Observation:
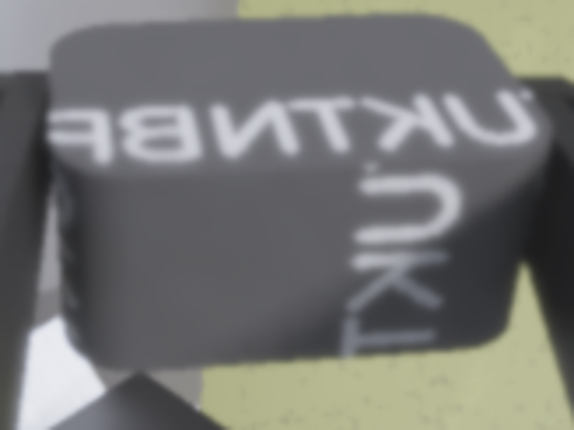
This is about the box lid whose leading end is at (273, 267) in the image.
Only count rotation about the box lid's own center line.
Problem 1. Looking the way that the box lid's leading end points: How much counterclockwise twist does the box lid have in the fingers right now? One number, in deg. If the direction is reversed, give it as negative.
7
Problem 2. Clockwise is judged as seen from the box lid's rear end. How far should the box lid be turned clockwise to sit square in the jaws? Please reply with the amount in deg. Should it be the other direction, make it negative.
7
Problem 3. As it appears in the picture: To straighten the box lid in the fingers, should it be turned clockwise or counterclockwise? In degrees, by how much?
Clockwise, 7°
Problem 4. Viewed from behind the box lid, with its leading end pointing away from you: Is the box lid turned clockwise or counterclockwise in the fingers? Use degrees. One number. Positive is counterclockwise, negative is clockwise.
7
